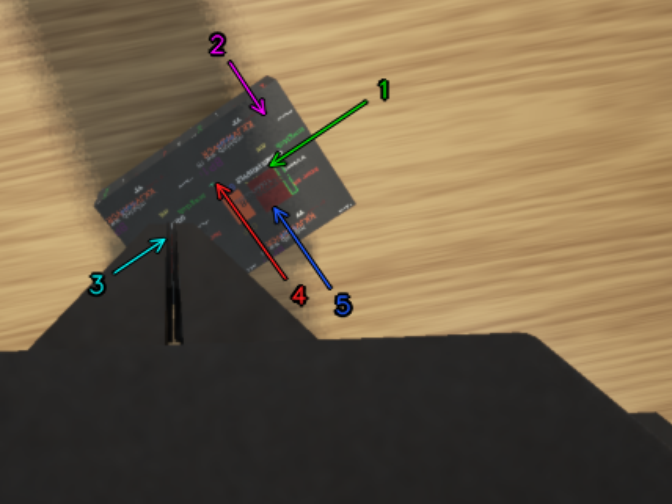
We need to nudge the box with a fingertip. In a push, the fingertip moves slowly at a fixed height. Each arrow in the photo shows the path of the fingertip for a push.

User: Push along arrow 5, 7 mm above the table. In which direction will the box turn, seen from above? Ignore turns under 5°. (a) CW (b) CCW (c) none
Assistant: b

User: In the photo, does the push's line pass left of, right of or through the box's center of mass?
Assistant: Right of it

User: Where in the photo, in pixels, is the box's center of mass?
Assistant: (223, 197)

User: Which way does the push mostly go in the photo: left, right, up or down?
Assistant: up

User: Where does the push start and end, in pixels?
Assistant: From (330, 287) to (274, 208)
